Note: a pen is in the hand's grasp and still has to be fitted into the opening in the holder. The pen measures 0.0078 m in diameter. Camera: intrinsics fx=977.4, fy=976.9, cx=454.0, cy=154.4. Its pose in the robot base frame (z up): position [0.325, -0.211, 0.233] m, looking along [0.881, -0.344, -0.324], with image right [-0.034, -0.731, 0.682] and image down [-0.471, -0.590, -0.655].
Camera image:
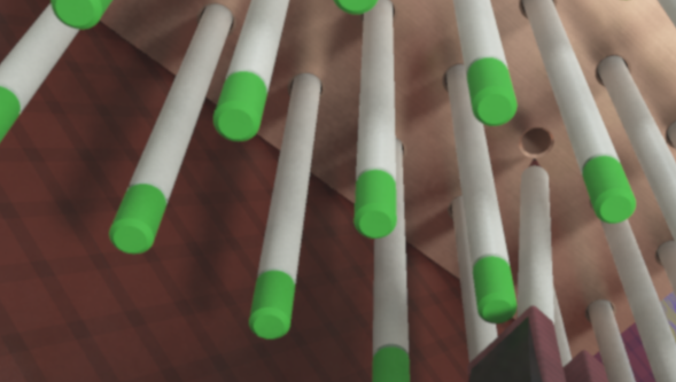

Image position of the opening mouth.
[536, 142]
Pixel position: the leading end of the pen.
[534, 159]
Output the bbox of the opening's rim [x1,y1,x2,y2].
[521, 129, 551, 155]
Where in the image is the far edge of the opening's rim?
[539, 155]
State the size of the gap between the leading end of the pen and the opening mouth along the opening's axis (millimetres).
3.9 mm
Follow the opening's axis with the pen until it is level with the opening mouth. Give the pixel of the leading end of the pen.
[532, 152]
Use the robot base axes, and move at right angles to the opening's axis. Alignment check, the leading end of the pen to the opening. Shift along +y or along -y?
+y
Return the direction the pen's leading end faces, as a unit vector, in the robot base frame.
[0.99, -0.15, 0.00]
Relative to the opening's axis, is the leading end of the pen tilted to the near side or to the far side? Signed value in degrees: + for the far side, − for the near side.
9
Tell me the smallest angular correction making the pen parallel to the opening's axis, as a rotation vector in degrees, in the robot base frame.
[0, 0, 11]
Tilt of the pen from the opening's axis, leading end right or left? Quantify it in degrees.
right, 5°
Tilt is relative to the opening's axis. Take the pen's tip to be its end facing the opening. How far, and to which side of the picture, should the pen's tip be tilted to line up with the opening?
5° to the left
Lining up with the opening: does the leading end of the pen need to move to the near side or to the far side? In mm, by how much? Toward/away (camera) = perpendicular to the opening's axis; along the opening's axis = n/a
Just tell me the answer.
near side, 3.0 mm
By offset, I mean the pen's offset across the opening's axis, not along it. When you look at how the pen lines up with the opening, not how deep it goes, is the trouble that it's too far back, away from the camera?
Yes
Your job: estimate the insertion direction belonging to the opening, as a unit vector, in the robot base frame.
[1.00, 0.04, 0.00]
